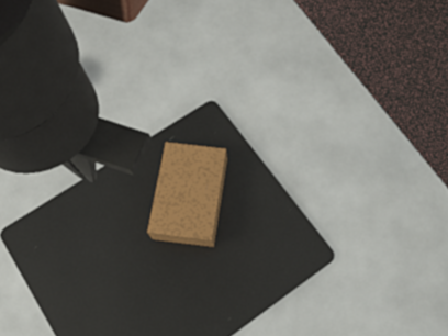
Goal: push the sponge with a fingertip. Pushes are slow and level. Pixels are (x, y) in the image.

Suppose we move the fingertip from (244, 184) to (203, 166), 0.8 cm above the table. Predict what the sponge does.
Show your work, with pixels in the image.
In the image, it goes mostly left.
The center of mass is at (189, 193).
The push's line passes above the center of mass.
Pushing left, above the center of mass, turns it counterclockwise.
Answer: It slides, and turns counterclockwise by about 30° (seen from above).
